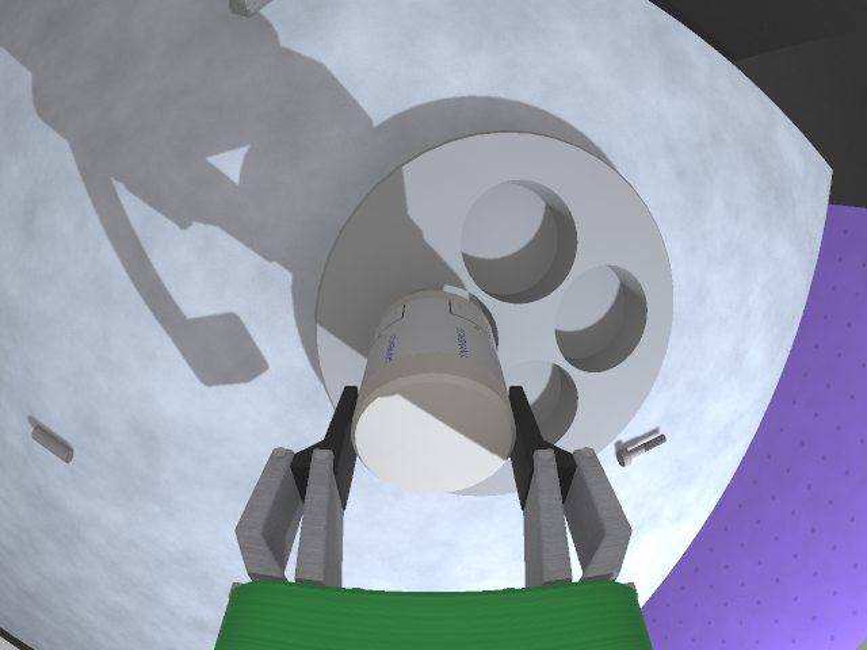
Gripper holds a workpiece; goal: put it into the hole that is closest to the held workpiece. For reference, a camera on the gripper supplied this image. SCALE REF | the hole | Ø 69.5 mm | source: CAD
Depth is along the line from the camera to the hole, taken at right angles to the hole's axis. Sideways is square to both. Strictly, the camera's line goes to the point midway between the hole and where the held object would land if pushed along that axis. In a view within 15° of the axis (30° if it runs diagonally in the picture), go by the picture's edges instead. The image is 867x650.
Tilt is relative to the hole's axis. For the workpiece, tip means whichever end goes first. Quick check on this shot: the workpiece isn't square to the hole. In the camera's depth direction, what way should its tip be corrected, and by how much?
Away from the camera, 8°
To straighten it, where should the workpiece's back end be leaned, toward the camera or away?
It should be leaned toward the camera.
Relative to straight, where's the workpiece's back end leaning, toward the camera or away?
It's leaning away from the camera.
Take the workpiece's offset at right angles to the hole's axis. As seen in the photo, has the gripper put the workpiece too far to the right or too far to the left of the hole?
It has put it too far to the left.
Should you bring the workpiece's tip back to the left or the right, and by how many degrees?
The left, 12°
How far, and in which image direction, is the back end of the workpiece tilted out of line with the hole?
12° to the left
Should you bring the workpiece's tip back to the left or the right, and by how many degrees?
The left, 12°
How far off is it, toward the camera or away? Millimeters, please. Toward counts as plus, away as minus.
+6 mm
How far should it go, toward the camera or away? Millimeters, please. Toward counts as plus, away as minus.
-6 mm
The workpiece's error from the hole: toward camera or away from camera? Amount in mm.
Toward camera, 6 mm.
